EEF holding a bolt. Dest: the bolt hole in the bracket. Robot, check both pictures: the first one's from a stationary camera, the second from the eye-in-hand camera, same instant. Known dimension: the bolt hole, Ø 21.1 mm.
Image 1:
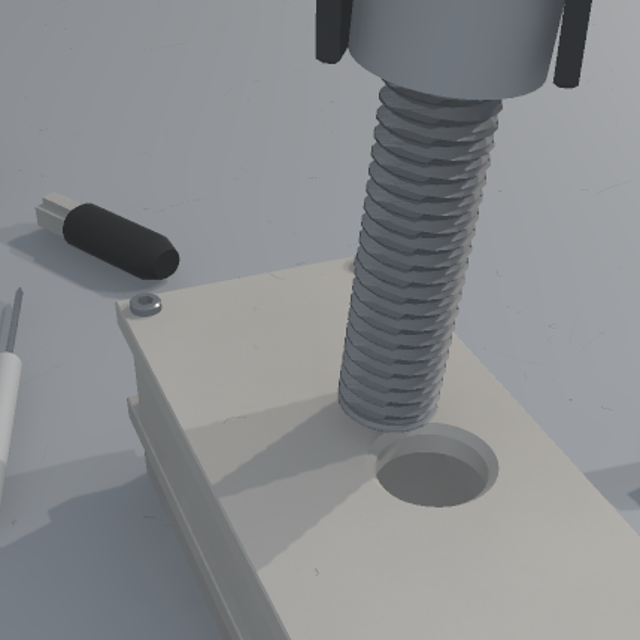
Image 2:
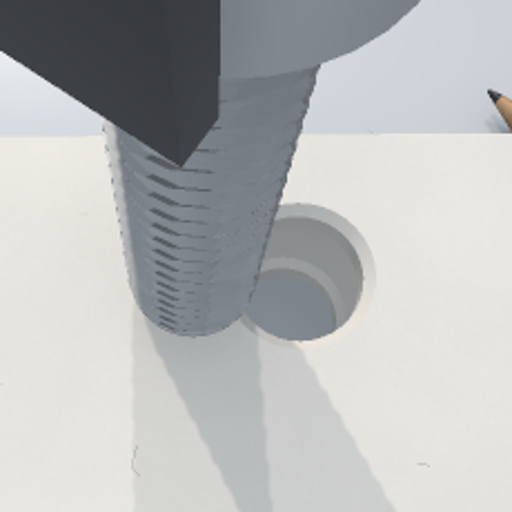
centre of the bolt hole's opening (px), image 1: (432, 462)
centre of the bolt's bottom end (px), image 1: (386, 402)
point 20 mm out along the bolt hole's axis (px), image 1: (441, 373)
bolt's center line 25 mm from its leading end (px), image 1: (406, 292)
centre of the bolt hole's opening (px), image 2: (299, 274)
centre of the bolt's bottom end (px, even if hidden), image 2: (192, 279)
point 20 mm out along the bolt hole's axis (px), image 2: (317, 226)
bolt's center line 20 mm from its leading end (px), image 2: (196, 219)
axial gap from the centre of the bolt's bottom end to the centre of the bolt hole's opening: 2 mm
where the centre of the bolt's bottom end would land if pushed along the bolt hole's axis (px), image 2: (193, 283)
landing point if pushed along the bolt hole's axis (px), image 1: (386, 412)
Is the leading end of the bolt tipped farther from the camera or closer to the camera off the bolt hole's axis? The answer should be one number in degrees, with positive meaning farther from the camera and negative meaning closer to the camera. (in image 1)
1
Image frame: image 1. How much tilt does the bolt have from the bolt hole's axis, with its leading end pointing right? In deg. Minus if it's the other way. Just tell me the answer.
-5
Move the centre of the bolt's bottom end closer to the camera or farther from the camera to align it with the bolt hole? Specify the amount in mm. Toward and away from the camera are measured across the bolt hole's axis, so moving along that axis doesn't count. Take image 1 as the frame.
14 mm closer
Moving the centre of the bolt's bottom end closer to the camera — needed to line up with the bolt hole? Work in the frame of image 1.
yes
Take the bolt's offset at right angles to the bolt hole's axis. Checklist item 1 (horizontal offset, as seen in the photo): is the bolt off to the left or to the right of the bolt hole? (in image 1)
Left
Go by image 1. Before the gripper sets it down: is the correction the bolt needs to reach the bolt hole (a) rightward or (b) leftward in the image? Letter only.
a
